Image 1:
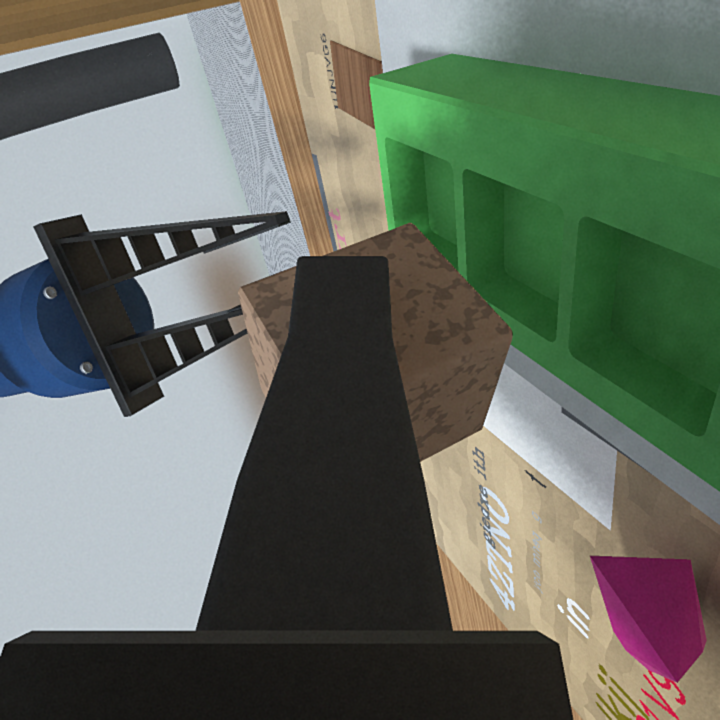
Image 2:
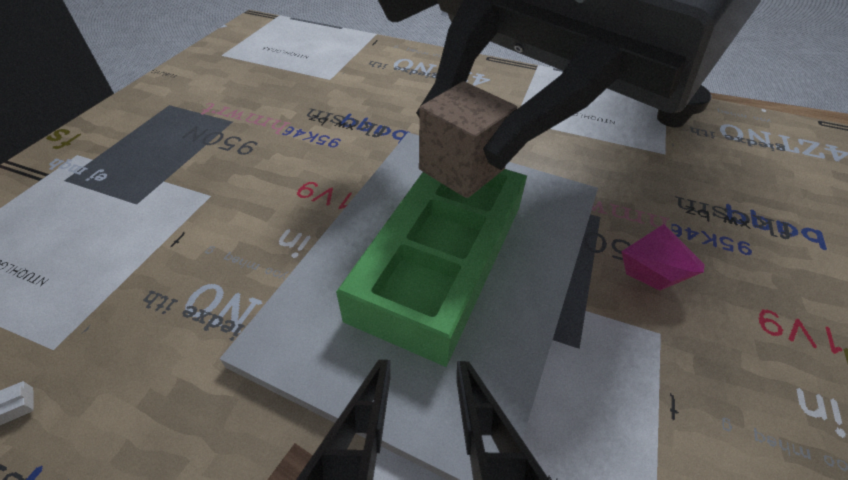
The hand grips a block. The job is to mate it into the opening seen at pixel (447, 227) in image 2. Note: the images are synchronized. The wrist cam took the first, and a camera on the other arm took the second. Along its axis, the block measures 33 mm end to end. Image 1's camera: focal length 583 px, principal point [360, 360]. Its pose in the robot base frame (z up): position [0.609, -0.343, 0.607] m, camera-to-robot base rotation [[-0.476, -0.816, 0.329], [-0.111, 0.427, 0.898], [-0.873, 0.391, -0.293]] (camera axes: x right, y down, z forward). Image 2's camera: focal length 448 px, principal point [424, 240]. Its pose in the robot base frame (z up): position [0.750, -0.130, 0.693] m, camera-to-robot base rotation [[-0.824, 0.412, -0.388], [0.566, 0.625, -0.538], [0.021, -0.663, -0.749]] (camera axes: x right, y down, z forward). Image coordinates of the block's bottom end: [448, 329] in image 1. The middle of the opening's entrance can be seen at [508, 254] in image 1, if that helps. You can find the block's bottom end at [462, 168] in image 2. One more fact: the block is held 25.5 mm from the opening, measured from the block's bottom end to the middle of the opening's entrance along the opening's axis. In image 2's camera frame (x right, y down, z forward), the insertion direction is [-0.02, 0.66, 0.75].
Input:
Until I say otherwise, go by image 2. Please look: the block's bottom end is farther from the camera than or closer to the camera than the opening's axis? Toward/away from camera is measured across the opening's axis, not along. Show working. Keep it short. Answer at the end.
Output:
Image 2: leading end at [462, 168], opening at [447, 227]
Image 1: leading end at [448, 329], opening at [508, 254]
Let g be the gap along the axis, d the offset away from image 2's camera, and s the offset to the right in image 2
s ≈ 4.3 mm
In image 2 it looks 27.6 mm out along the axis: 0.69 g + 0.73 d - 0.01 s = 27.6
In image 1 it looks 14.4 mm out along the axis: 0.83 g - 0.54 d + 0.16 s = 14.4
Solving: g = 25.5 mm, d = 13.8 mm
=> farther
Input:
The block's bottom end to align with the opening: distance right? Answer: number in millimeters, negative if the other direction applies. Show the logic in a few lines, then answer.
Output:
Leading end at [462, 168], opening at [447, 227]
Gap along the axis ≈ 25.5 mm
Pushed straight in, it lands at [457, 208]
Its miss has a component of 8.8 px right
Scale that way ≈ 2.02 px/mm
Offset = 8.8 / 2.02 = 4.4 mm
=> -4.4
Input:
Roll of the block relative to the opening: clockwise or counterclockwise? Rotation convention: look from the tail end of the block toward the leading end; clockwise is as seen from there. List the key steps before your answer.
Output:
Across its leading end, its midline runs from [439, 155] to [486, 182]
Matched to the opening, that would run from [434, 160] to [491, 177]
So it's rolled about 18° clockwise
=> clockwise
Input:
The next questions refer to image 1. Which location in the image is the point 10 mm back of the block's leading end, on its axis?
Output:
[401, 350]
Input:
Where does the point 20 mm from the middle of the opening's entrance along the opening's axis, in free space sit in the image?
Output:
[429, 287]
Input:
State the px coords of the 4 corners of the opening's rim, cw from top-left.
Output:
[461, 166], [564, 207], [555, 345], [467, 288]
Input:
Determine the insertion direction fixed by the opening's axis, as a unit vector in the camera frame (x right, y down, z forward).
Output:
[0.87, -0.39, 0.29]
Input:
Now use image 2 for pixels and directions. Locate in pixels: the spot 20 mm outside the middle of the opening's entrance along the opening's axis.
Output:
[449, 197]
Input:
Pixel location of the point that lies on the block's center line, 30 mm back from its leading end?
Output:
[468, 111]
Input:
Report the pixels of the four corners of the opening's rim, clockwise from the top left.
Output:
[431, 198], [487, 216], [465, 260], [404, 238]
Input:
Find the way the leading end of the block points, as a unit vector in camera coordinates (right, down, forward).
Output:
[-0.02, 0.66, 0.75]
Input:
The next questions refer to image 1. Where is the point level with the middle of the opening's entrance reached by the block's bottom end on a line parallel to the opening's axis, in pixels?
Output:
[557, 279]
